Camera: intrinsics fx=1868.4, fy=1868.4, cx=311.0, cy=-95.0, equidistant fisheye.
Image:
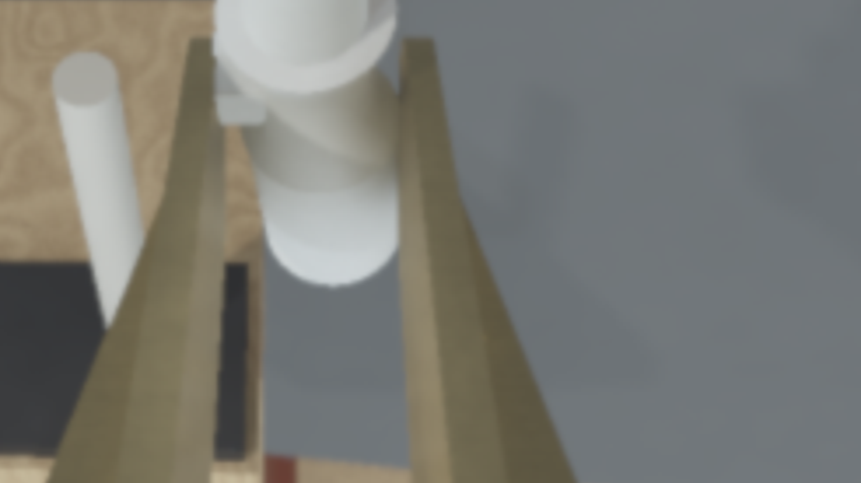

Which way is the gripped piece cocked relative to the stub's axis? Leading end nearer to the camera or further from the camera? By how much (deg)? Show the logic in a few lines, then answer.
Leading end at (334, 221)
30 mm back along its center line: (315, 83)
If it were straight, that would be at (338, 48)
The difference has a component of 31.5 px nearer to the camera
At about 10.69 px/mm, that's 31.5 / 10.69 = 2.9 mm
Its rear end leans asin(2.9 / 30) = 6° that way, so its leading end points further from the camera
Final answer: 6° further

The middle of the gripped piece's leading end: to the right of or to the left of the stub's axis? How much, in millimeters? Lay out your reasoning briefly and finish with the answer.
Leading end at (334, 221), stub at (84, 79)
Gap along the axis ≈ 2.9 mm
Pushed straight on, it lands at (334, 235)
Its miss has a component of 233.3 px to the right
Scale that way ≈ 10.3 px/mm
Offset = 233.3 / 10.3 = 22.7 mm
Final answer: 22.7 mm right

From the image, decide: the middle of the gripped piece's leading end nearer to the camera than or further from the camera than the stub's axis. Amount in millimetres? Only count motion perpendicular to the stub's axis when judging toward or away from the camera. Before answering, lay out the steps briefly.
Leading end at (334, 221), stub at (84, 79)
Gap along the axis ≈ 2.9 mm
Pushed straight on, it lands at (334, 235)
Its miss has a component of 179.3 px nearer to the camera
Scale that way ≈ 8.93 px/mm
Offset = 179.3 / 8.93 = 20.1 mm
Final answer: 20.1 mm nearer

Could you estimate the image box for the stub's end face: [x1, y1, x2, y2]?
[52, 51, 116, 106]

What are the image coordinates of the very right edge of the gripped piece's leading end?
(401, 212)

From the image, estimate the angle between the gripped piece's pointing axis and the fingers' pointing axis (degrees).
56

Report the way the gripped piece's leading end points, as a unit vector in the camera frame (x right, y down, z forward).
[0.06, 0.52, 0.86]
